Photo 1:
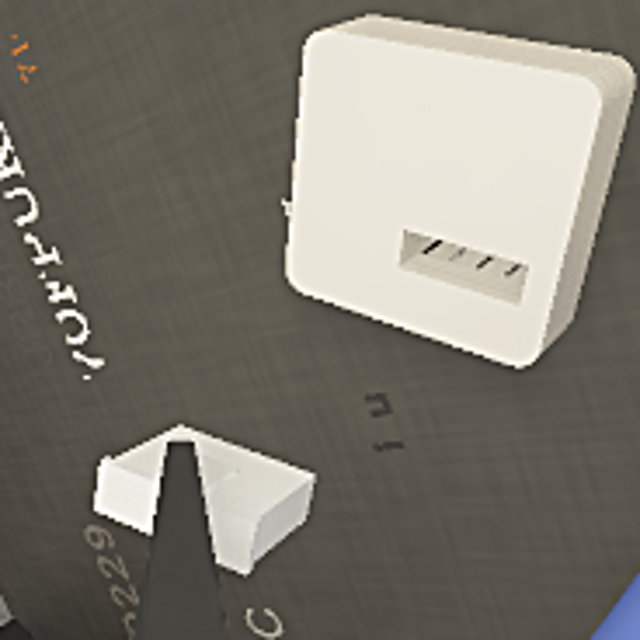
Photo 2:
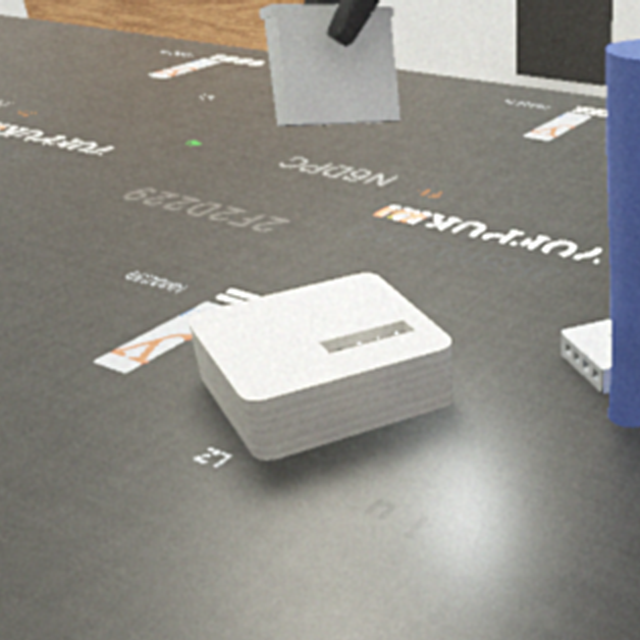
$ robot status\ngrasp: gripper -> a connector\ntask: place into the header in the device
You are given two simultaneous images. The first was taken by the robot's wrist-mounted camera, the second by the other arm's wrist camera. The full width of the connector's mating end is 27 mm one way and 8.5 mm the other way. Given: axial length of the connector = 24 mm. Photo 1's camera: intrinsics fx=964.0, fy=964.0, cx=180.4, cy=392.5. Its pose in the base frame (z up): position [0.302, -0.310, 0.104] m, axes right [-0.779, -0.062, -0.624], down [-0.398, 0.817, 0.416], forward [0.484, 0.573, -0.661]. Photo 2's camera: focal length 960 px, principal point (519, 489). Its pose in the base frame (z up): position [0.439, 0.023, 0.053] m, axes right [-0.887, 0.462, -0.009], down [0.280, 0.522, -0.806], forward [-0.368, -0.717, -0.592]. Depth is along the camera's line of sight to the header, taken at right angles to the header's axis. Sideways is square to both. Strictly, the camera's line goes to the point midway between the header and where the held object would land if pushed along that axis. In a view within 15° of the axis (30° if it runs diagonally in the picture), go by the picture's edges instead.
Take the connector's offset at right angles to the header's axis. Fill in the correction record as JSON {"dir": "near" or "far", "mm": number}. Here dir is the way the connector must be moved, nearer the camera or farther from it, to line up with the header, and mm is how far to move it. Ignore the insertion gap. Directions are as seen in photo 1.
{"dir": "near", "mm": 19.5}
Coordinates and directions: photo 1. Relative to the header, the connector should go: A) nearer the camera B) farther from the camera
A
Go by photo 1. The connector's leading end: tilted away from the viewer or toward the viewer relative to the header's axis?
Away
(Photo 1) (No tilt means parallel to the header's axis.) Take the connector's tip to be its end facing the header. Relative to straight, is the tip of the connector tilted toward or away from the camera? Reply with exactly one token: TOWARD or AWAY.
AWAY
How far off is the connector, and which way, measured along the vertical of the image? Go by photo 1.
4.8 mm toward the bottom
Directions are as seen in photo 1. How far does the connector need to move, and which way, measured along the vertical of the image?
4.8 mm toward the top
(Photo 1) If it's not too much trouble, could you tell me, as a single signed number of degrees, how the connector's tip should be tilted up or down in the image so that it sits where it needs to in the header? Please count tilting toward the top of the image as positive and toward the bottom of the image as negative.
+4°
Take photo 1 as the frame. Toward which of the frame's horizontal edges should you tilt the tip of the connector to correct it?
Toward the top edge
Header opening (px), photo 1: (460, 266)
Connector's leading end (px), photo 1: (242, 470)
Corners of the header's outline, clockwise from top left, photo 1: (403, 229), (529, 265), (519, 306), (398, 267)
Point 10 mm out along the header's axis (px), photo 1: (438, 283)
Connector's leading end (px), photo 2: (339, 124)
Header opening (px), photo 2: (367, 336)
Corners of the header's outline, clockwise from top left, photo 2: (317, 341), (403, 319), (417, 330), (329, 354)
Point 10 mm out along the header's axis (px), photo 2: (364, 304)
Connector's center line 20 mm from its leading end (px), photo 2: (330, 29)
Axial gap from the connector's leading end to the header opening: 65.2 mm
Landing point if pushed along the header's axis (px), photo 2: (368, 370)
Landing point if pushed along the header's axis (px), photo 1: (413, 332)
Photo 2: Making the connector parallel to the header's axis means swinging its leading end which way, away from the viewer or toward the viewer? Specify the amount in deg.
Away, 16°
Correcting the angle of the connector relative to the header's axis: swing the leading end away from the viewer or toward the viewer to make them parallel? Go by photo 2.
Away
